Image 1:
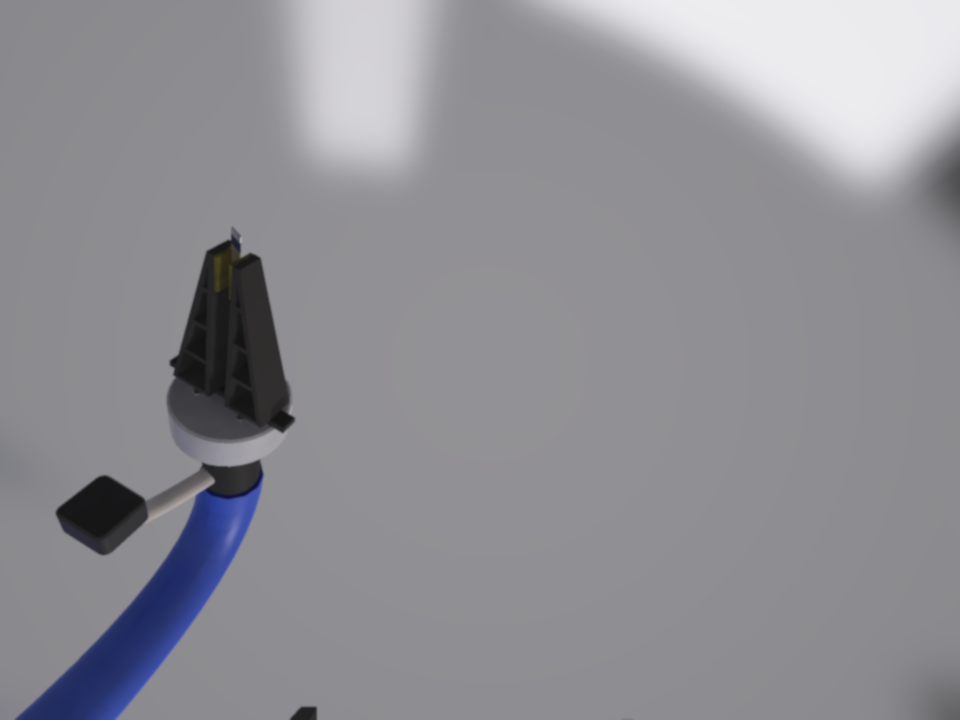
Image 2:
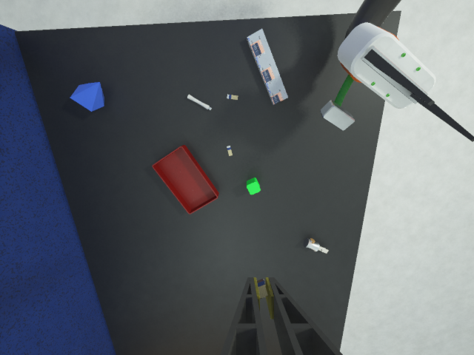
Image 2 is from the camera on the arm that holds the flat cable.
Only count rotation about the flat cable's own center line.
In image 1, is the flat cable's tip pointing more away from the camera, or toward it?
toward
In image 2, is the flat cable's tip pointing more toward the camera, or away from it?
away
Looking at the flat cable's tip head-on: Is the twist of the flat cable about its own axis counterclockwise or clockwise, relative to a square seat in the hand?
clockwise
